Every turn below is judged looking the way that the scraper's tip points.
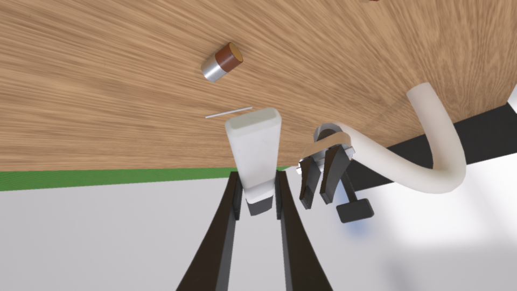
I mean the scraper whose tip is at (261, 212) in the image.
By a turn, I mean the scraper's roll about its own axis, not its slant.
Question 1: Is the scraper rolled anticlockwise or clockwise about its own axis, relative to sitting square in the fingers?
Anticlockwise
